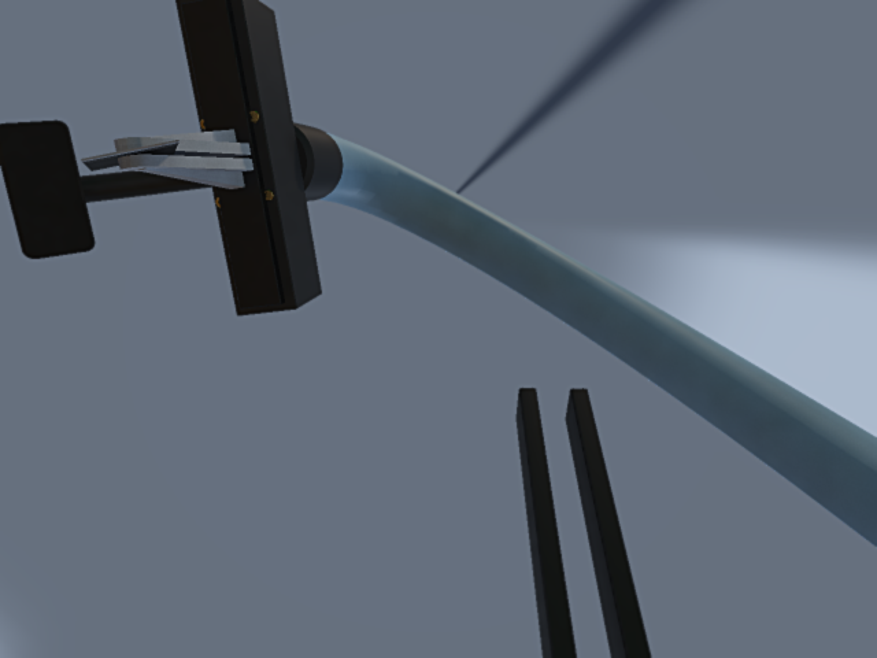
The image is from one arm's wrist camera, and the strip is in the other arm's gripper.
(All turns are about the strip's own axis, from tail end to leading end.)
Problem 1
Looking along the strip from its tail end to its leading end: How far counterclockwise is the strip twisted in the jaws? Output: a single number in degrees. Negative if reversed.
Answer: -6
